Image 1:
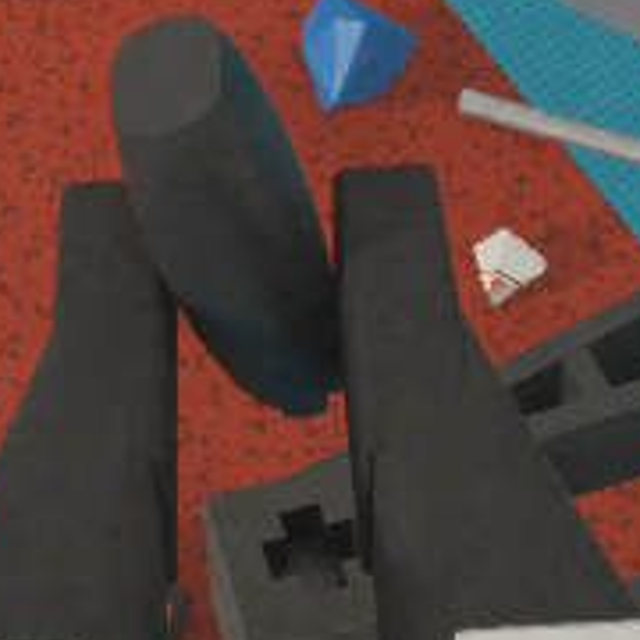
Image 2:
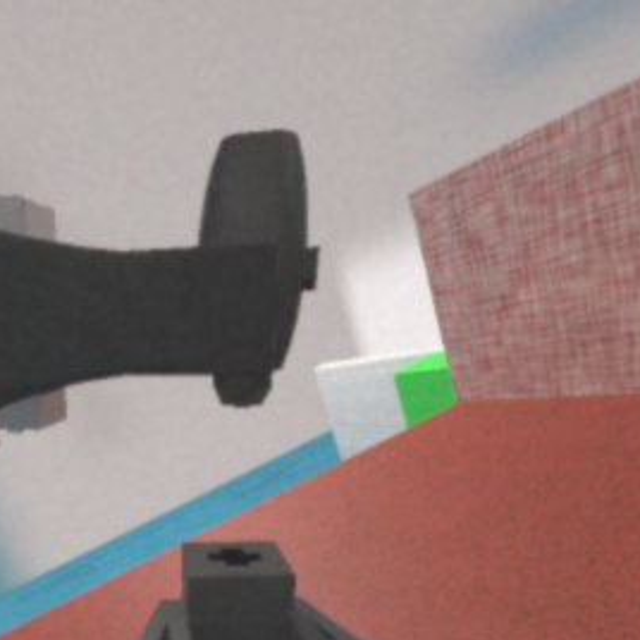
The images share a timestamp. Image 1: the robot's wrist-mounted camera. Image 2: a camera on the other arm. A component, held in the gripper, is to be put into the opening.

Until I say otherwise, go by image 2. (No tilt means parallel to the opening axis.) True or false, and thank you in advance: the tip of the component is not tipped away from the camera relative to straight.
True
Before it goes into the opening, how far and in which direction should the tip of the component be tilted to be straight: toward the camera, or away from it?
15° away from the camera
